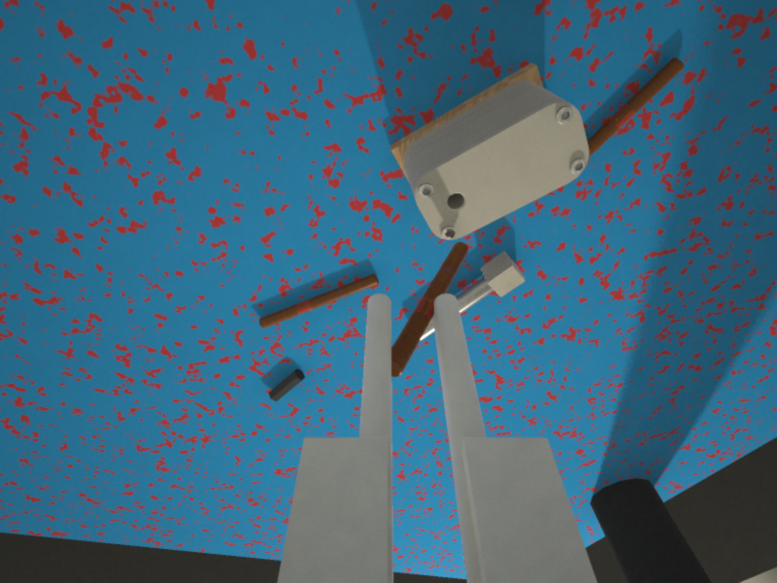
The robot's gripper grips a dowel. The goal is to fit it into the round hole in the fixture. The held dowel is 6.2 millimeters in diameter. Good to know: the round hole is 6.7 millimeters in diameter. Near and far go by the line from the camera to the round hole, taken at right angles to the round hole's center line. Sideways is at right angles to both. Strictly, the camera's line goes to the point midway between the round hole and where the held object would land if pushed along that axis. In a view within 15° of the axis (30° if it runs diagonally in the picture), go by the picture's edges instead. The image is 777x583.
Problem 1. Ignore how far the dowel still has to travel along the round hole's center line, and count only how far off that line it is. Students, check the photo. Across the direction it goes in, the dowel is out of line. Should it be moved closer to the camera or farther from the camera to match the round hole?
Closer

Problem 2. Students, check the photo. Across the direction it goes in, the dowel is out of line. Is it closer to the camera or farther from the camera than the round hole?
Farther

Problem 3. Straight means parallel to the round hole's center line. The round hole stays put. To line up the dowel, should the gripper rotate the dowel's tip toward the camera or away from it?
Rotate the tip 16° toward the camera.

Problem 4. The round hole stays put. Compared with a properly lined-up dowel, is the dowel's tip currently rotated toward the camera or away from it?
The tip is rotated 16° away from the camera.

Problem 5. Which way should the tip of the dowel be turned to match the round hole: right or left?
Left

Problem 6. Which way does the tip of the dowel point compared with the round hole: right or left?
Right
